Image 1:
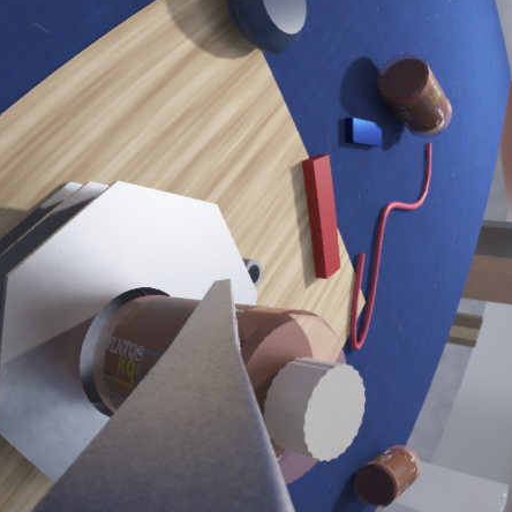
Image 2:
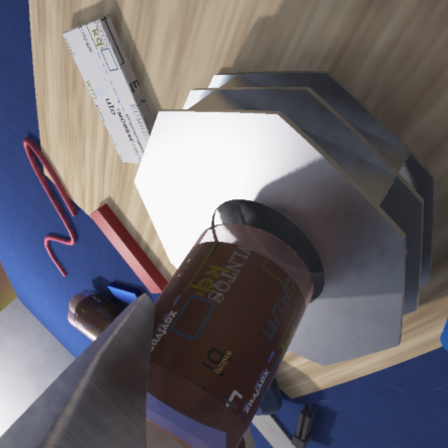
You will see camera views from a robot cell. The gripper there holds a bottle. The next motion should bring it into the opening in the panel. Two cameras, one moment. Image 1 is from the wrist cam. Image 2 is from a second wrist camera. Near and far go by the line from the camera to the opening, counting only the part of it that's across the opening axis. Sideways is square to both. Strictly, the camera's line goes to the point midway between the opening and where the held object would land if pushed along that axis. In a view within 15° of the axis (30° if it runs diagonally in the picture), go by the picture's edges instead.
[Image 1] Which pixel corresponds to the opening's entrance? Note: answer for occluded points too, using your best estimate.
(139, 355)
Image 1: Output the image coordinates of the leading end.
(149, 359)
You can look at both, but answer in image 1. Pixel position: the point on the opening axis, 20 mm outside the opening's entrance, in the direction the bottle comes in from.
(177, 371)
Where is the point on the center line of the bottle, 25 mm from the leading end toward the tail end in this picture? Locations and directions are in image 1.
(192, 373)
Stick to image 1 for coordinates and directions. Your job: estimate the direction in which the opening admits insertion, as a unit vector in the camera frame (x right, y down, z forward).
[-0.71, -0.08, 0.70]
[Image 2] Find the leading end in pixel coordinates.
(256, 265)
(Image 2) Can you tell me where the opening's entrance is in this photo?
(264, 255)
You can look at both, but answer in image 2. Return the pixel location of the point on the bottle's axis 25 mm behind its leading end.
(224, 322)
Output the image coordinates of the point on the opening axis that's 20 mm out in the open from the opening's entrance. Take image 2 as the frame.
(232, 292)
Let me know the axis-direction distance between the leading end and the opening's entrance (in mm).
6
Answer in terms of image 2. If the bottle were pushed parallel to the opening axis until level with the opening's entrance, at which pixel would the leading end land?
(264, 255)
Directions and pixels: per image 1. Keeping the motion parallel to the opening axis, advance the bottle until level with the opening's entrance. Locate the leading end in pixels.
(139, 355)
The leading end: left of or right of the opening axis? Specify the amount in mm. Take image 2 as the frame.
0 mm
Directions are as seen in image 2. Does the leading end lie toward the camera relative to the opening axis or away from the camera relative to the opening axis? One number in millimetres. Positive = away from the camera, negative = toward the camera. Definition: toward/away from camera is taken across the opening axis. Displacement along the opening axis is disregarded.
0
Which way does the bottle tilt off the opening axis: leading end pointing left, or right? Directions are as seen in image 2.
left
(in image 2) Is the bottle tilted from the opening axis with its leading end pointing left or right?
left
